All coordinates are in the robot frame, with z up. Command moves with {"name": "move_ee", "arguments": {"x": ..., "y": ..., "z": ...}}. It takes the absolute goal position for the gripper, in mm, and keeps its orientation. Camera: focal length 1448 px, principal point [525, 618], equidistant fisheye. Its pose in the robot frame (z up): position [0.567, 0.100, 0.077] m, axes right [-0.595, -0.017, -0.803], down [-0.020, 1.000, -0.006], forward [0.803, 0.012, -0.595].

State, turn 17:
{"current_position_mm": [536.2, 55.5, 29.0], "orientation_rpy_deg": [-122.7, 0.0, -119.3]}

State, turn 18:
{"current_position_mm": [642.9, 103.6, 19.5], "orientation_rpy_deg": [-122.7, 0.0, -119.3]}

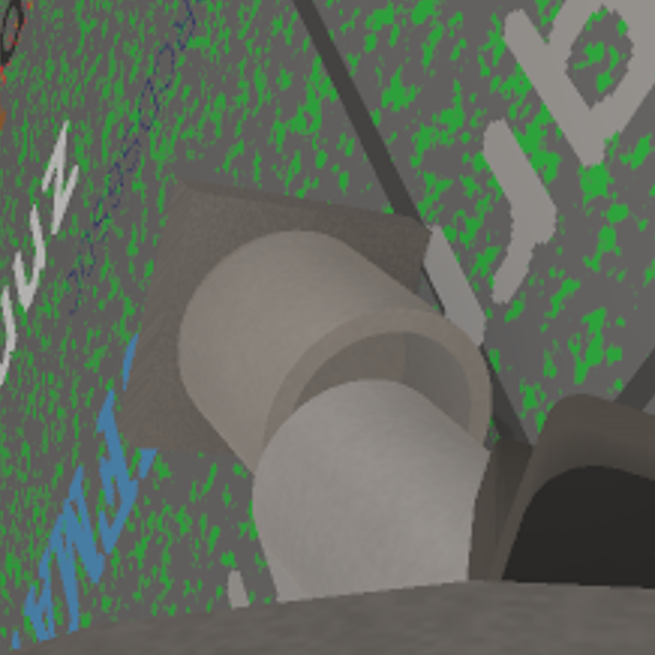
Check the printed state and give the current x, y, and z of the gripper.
[642.9, 103.6, 19.5]
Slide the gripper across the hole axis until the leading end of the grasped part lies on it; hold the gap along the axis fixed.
{"name": "move_ee", "arguments": {"x": 642.5, "y": 102.9, "z": 12.2}}
